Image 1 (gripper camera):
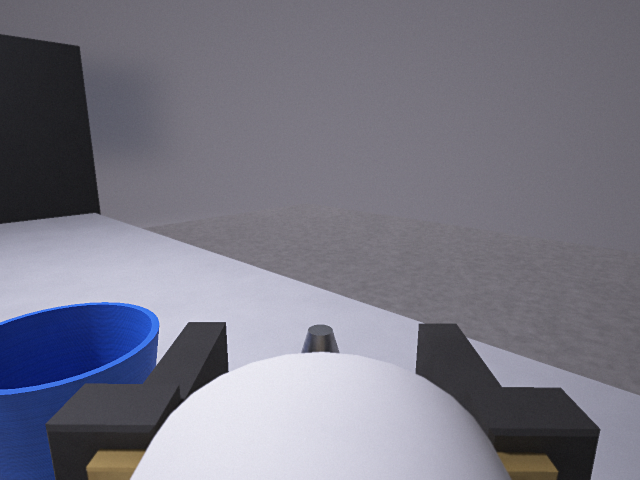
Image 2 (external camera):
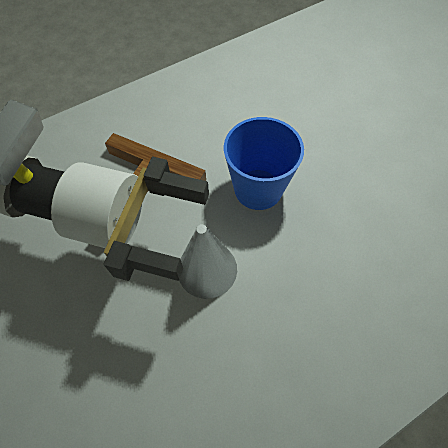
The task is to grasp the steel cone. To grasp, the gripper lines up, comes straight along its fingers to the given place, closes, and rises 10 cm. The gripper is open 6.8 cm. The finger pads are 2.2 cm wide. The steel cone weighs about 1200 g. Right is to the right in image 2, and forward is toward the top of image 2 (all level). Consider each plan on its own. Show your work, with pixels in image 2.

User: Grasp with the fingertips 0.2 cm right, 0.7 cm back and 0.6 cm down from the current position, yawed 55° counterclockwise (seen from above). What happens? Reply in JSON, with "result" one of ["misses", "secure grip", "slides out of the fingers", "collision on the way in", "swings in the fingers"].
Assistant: Open fingertips: (175, 214) and (220, 265)
Their height above the table: 9.5 cm
Way in: clear.
The fingers overlap it by 0.4 cm from their tips.
They meet a corner or a slope.
That's too steep for friction to hold.
Answer: {"result": "slides out of the fingers"}

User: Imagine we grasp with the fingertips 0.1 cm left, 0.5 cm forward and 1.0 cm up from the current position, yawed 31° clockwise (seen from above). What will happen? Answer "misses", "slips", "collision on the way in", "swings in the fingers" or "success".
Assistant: Open fingertips: (163, 243) and (219, 196)
Their height above the table: 11.1 cm
Way in: clear.
Between the pads: nothing. They close 0.4 cm short of it.
Answer: misses

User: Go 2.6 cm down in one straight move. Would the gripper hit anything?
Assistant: Path of the gripper's tip: (194, 229) to (196, 241)
Height above the table: 10.1 cm to 7.5 cm
Nothing is in the way.
Answer: No.
